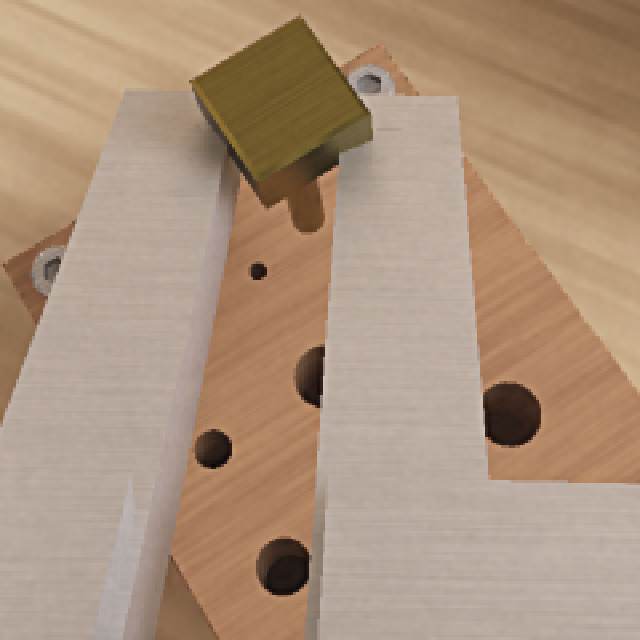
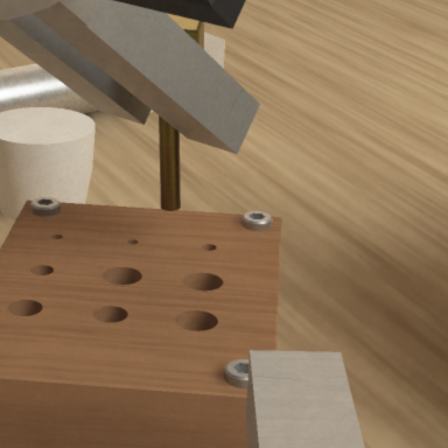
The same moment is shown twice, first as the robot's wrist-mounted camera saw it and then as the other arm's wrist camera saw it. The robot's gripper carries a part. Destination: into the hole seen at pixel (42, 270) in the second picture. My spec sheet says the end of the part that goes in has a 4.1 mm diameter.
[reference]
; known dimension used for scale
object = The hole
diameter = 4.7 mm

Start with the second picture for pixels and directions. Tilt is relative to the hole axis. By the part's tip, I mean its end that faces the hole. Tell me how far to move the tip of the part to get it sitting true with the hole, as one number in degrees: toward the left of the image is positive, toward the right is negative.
3°
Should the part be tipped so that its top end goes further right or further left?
right
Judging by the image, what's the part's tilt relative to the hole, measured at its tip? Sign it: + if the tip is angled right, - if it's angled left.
3°
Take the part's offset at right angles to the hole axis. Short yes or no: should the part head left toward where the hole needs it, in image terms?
Yes
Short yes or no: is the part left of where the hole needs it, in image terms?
No
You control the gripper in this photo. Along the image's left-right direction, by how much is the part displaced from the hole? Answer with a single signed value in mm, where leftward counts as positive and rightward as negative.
-26.0 mm
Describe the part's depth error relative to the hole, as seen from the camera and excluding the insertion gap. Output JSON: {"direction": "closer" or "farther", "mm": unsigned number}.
{"direction": "farther", "mm": 12.2}
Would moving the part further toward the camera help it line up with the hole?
Yes
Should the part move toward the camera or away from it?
toward
